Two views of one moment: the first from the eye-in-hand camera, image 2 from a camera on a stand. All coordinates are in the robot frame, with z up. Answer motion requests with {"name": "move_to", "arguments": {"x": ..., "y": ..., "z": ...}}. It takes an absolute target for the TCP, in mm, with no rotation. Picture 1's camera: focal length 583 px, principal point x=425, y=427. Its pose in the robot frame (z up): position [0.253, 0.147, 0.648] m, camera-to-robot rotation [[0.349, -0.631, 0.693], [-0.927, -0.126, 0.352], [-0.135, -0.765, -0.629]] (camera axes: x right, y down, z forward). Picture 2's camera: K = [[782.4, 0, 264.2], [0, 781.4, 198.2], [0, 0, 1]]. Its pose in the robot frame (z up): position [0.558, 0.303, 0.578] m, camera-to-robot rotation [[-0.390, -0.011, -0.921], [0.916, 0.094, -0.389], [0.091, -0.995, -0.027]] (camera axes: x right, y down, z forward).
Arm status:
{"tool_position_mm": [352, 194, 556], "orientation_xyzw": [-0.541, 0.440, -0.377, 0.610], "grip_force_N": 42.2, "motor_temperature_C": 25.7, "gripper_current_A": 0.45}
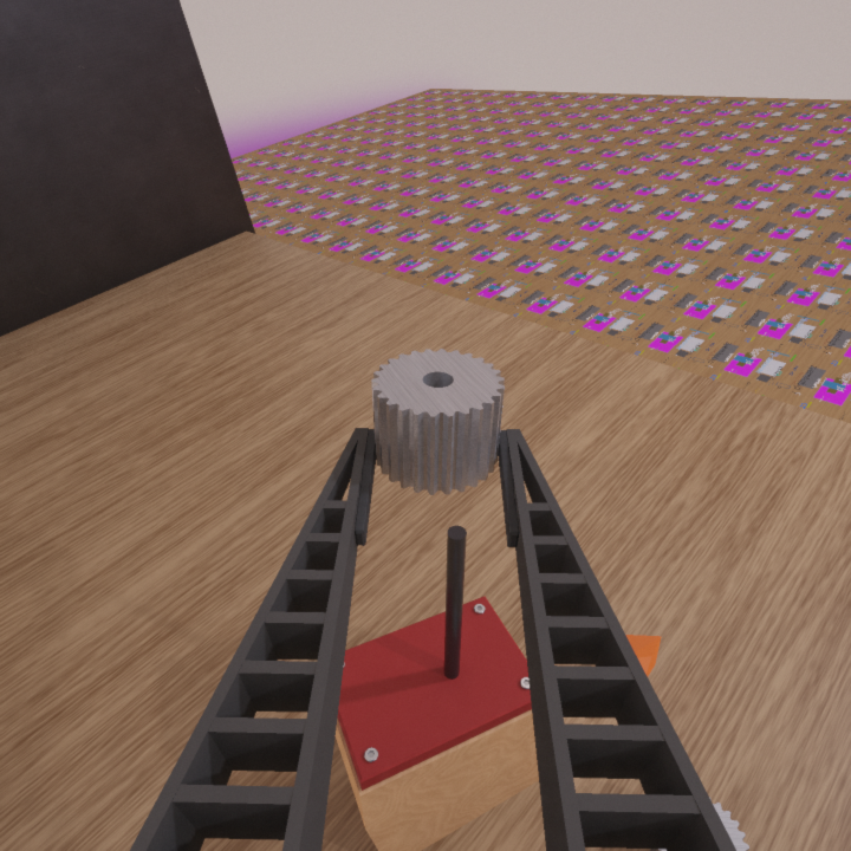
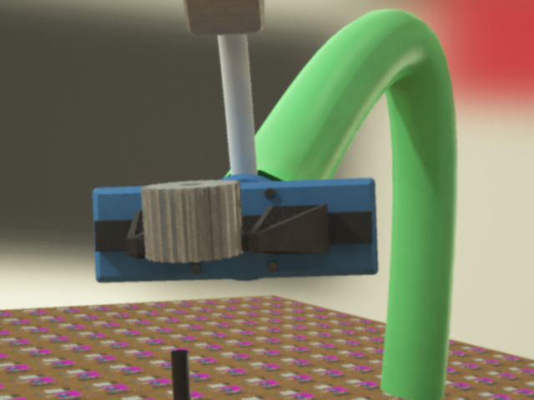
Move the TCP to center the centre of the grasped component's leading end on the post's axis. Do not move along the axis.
{"name": "move_to", "arguments": {"x": 356, "y": 189, "z": 555}}
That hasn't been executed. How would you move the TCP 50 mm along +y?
{"name": "move_to", "arguments": {"x": 352, "y": 244, "z": 556}}
